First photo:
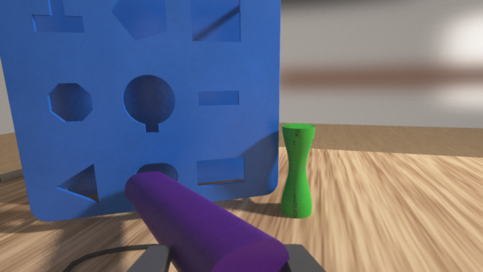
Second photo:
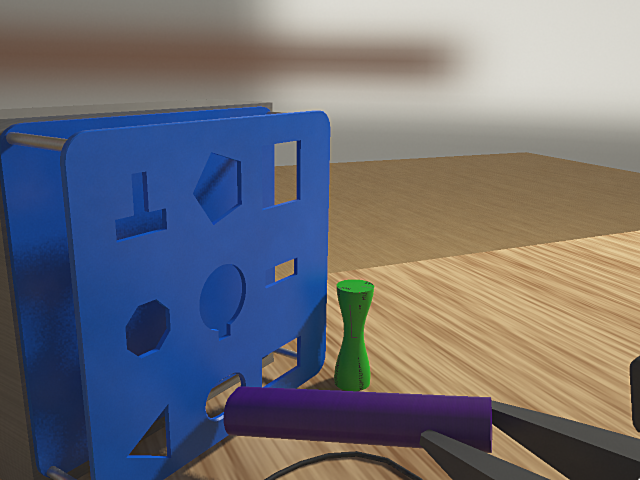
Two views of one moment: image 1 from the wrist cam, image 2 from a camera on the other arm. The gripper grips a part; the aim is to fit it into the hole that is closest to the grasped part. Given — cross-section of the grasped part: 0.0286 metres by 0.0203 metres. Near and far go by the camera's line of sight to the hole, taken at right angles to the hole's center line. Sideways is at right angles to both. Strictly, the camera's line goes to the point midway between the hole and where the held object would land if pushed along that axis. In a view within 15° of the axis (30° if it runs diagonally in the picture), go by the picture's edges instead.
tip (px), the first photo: (147, 186)
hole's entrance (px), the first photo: (156, 178)
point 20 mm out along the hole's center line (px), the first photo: (154, 188)
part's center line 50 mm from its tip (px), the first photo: (169, 206)
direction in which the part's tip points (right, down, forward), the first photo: [-0.53, -0.04, 0.85]
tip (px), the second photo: (235, 410)
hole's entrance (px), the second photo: (226, 396)
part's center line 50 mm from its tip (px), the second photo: (329, 415)
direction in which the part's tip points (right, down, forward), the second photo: [-0.96, 0.03, 0.29]
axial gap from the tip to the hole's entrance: 11.1 mm
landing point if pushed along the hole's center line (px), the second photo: (219, 403)
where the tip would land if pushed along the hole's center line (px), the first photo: (148, 181)

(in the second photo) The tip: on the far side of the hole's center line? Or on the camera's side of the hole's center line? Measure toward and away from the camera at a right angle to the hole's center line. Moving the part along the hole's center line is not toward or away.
camera's side

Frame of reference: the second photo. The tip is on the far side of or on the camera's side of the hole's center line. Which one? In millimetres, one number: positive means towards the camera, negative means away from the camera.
3.1

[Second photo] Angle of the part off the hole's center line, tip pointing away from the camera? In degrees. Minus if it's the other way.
-10

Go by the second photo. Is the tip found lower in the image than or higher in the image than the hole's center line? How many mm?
lower, 4.5 mm

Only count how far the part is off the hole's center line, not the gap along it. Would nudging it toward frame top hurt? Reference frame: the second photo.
No

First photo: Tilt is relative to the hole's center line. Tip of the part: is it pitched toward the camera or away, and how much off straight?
Away, 12°

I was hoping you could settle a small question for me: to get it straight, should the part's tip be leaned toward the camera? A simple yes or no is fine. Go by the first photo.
Yes
